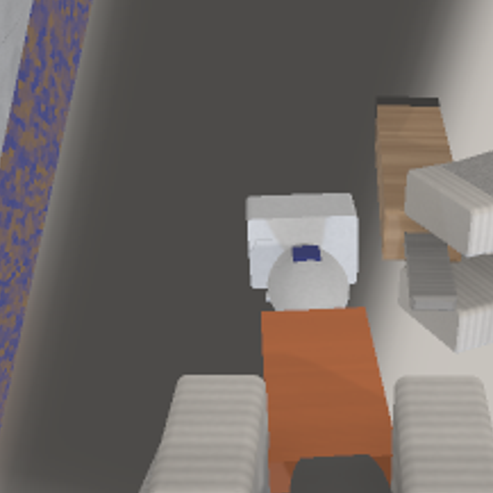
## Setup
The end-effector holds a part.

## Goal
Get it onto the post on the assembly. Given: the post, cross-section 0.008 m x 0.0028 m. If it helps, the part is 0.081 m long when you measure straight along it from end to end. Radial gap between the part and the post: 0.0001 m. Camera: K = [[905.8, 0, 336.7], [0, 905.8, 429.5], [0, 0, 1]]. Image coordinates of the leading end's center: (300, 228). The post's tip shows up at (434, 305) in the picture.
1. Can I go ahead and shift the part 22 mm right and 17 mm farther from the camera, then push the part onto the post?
No. Swing the part's tail end 6° left, pivoting on its leading end. Then make that move, and push it straight on.
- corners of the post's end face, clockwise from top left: (415, 300), (453, 301), (452, 309), (414, 308)
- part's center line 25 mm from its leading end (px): (310, 303)
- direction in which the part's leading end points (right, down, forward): [-0.09, -0.61, 0.79]
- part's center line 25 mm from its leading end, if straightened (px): (292, 302)
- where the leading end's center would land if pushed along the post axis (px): (300, 223)
